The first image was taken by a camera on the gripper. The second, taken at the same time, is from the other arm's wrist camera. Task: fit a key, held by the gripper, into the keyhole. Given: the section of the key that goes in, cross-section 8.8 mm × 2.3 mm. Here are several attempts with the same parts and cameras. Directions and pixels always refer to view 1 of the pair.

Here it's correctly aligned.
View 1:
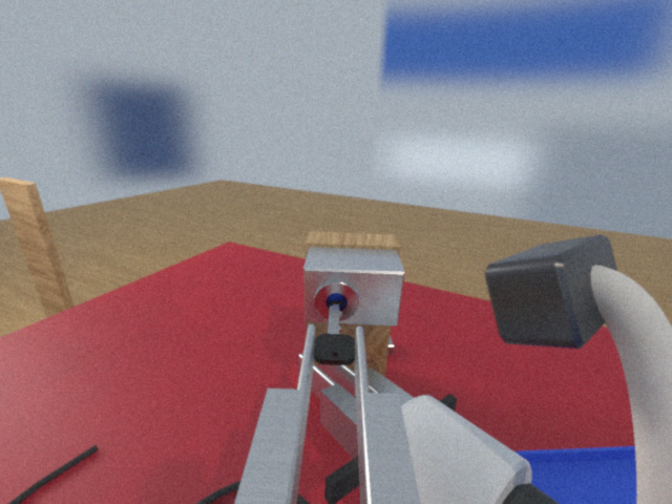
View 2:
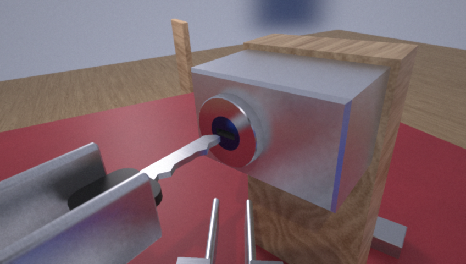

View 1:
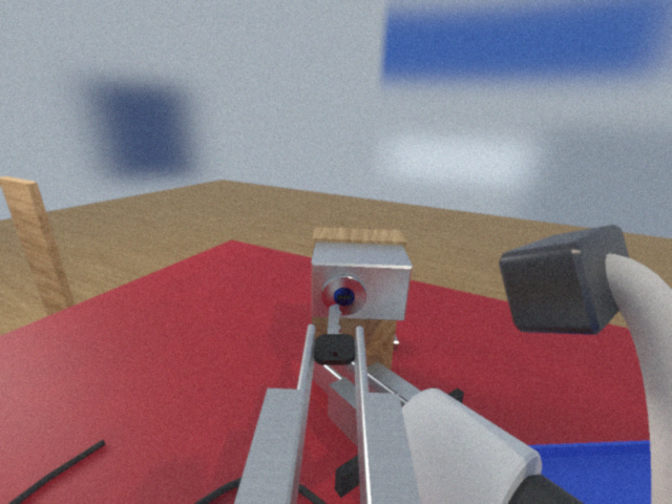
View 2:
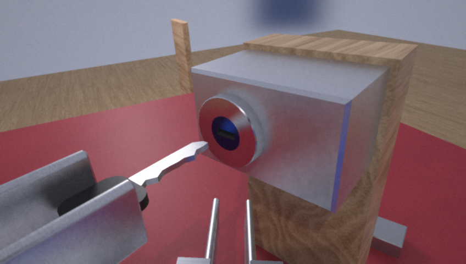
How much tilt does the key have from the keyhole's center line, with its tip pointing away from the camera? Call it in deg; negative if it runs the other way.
0

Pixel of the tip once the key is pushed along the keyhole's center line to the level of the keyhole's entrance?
[336, 301]

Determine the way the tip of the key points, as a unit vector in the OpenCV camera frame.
[0.02, -0.37, 0.93]

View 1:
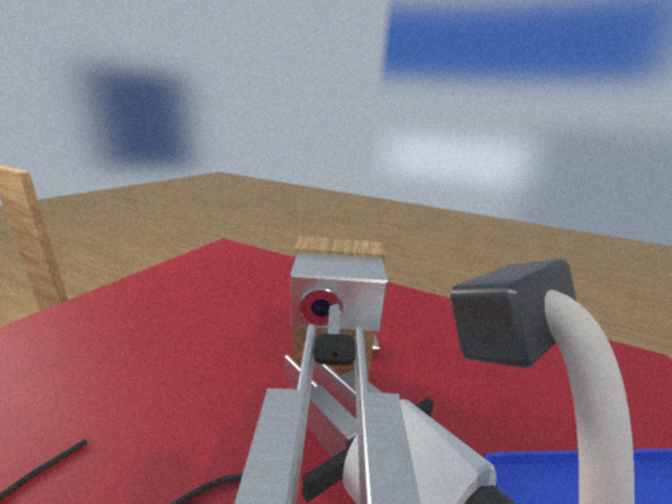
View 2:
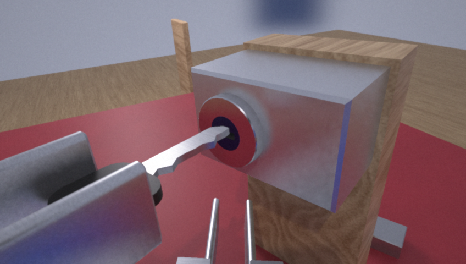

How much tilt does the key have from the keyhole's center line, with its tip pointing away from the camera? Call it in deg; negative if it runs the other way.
1

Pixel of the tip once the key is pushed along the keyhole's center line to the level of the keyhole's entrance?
[336, 298]

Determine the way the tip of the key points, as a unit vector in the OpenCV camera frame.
[0.02, -0.37, 0.93]

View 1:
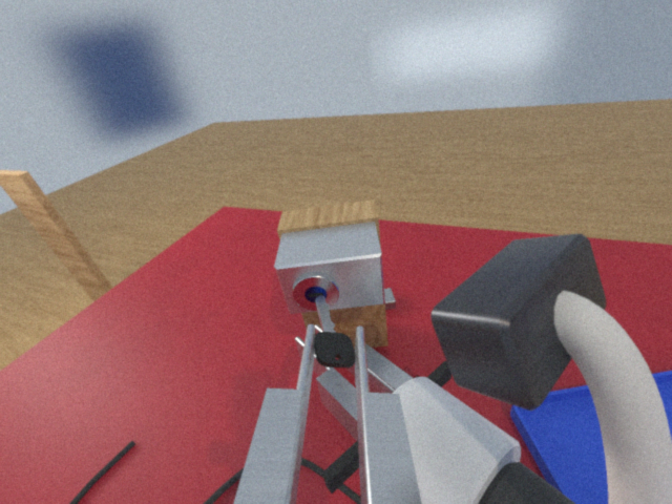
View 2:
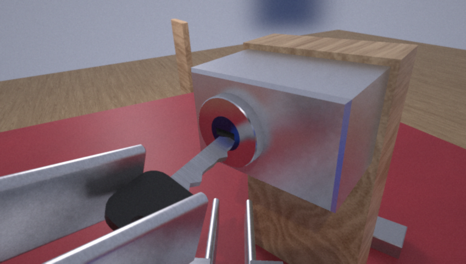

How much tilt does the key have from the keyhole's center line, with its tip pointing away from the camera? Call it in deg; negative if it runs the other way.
3

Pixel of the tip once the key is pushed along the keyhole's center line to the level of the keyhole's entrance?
[321, 296]

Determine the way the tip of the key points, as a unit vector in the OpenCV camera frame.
[-0.20, -0.53, 0.82]
